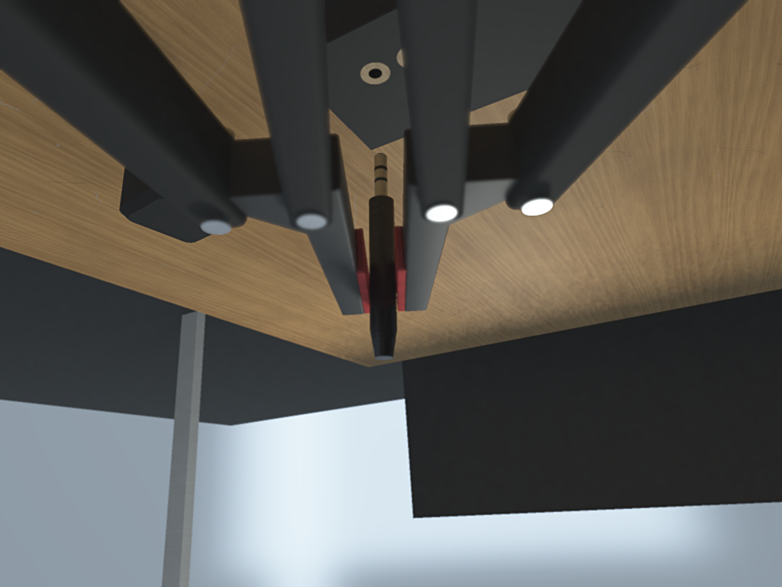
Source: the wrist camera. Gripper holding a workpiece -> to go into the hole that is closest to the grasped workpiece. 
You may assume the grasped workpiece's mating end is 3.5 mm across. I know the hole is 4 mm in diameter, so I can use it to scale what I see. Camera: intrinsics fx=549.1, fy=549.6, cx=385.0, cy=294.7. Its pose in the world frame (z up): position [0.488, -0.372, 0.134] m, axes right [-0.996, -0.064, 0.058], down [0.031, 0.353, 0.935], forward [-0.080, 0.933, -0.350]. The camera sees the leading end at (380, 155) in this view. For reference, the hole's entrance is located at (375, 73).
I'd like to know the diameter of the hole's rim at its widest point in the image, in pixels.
14 px

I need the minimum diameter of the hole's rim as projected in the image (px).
10 px

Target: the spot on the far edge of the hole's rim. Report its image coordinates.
(375, 78)

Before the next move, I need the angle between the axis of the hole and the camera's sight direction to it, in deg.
48°

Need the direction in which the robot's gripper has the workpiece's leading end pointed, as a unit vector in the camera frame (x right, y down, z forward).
[-0.02, -0.95, 0.33]

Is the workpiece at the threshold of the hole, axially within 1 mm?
No

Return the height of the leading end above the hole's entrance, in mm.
27.8 mm

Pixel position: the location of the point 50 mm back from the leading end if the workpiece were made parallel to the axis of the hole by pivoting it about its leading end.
(391, 332)

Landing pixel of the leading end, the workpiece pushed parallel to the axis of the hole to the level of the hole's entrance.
(375, 73)

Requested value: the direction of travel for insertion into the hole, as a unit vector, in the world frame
[0.00, 0.00, -1.00]

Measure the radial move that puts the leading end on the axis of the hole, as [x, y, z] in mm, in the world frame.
[0.0, 0.0, 0.0]

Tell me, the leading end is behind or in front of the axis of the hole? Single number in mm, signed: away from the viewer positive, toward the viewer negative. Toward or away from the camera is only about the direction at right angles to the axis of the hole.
0.0

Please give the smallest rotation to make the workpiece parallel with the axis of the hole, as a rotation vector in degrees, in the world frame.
[2, -2, 0]

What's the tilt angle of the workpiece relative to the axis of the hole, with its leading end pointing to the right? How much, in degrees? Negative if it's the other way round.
2

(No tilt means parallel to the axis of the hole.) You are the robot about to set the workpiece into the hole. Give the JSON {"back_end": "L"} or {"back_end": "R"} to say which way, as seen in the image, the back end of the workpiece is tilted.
{"back_end": "L"}

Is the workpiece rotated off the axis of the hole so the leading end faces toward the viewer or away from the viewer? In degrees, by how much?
Toward, 1°

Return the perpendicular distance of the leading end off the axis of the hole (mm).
0.0 mm

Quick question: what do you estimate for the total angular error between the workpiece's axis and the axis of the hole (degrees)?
3°
